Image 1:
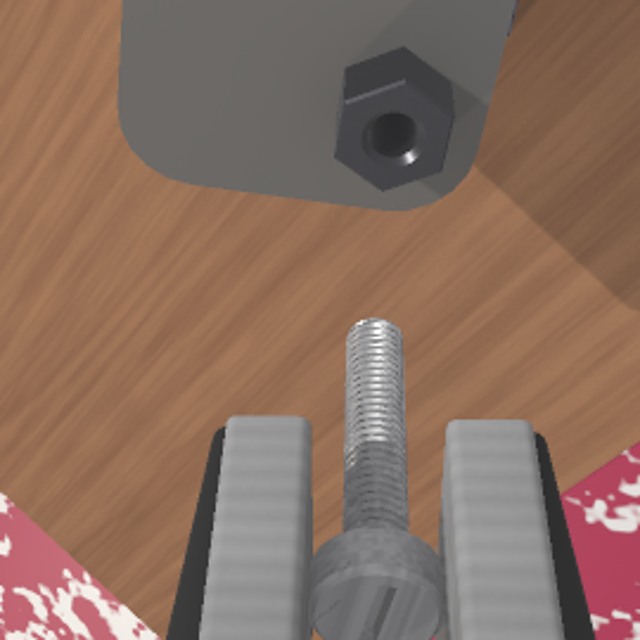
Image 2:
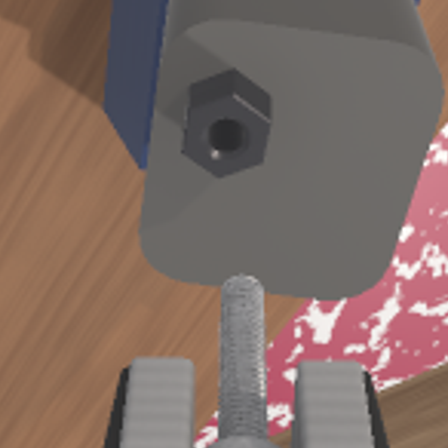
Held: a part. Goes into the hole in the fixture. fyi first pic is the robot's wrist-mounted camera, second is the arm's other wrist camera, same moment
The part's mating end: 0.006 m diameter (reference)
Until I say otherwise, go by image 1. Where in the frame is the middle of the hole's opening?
[393, 138]

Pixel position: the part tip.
[374, 339]

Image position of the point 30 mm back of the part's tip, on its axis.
[375, 548]

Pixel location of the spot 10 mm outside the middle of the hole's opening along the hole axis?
[394, 177]

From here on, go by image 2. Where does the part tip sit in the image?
[242, 291]

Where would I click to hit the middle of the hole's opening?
[226, 138]

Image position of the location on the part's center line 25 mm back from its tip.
[243, 420]

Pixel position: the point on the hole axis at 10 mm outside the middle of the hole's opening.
[225, 168]

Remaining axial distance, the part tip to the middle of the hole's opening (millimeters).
43.1 mm

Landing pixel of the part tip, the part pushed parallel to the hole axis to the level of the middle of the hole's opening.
[241, 137]

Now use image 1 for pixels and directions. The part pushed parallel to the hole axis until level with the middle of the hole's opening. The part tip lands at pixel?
[373, 139]
